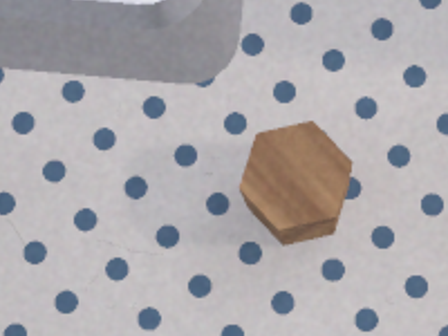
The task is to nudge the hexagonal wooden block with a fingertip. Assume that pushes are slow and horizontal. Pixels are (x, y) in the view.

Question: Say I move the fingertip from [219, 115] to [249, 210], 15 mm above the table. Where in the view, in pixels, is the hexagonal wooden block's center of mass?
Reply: [297, 186]

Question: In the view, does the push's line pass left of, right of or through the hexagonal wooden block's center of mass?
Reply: Left of it

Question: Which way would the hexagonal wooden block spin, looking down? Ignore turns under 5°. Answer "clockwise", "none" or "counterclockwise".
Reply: counterclockwise
